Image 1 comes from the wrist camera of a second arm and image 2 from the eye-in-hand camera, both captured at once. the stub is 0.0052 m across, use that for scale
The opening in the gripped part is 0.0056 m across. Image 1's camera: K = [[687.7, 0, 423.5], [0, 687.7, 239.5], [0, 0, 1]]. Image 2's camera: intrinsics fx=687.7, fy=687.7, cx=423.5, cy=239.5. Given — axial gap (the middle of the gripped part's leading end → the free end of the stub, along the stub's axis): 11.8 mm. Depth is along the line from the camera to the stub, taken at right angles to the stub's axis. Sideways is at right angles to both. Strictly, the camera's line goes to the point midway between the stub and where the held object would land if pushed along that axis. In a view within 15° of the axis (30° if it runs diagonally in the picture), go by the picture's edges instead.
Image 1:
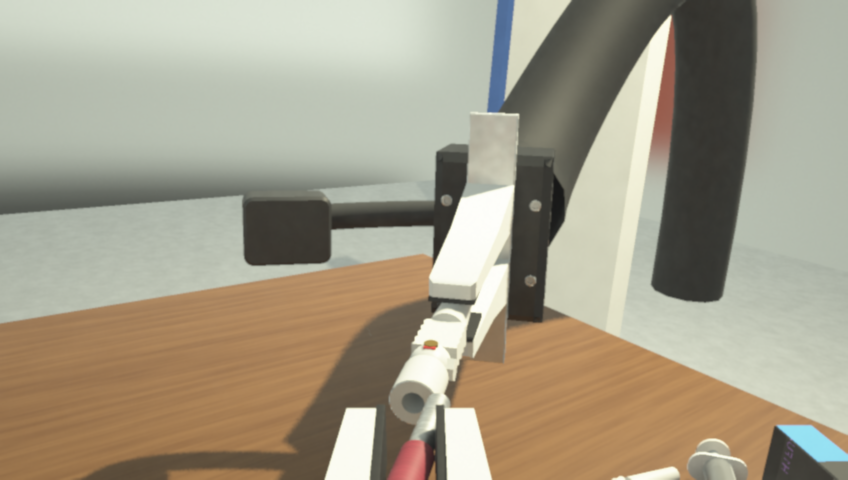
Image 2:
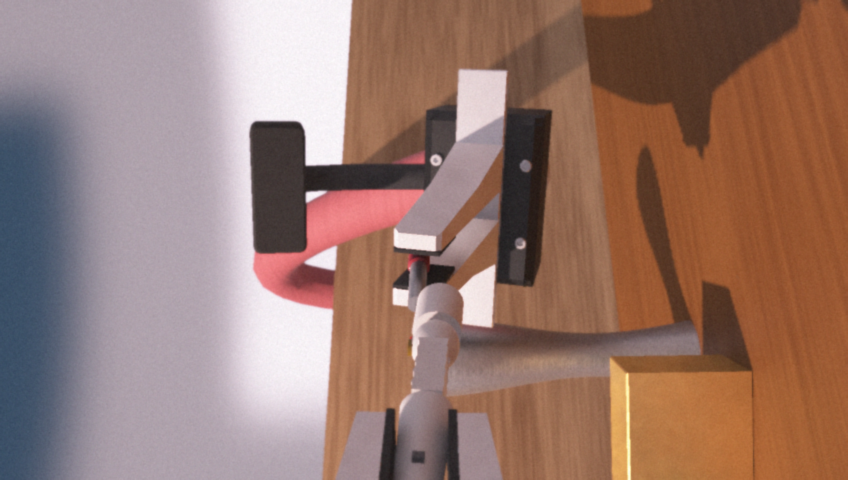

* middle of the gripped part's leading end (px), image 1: [413, 403]
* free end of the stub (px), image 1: [438, 404]
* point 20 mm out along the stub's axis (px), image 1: [453, 366]
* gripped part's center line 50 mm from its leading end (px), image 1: [451, 318]
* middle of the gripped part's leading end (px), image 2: [440, 302]
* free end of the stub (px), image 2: [416, 304]
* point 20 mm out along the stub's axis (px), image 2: [414, 346]
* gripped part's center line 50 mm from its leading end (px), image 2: [423, 442]
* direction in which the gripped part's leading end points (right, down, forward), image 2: [0.09, -0.46, 0.88]
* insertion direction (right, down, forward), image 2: [0.02, -0.45, 0.89]
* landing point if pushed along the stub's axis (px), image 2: [440, 279]
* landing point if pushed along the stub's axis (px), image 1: [401, 427]
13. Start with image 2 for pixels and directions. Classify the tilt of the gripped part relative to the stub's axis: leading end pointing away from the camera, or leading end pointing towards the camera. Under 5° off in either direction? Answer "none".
none
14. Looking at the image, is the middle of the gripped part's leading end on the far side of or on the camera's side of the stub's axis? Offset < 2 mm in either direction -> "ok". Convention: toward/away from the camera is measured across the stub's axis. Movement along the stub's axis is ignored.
camera's side
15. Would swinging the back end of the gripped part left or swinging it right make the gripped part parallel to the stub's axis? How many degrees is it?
right, 4°
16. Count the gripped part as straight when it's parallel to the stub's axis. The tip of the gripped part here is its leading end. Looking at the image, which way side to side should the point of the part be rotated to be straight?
Left
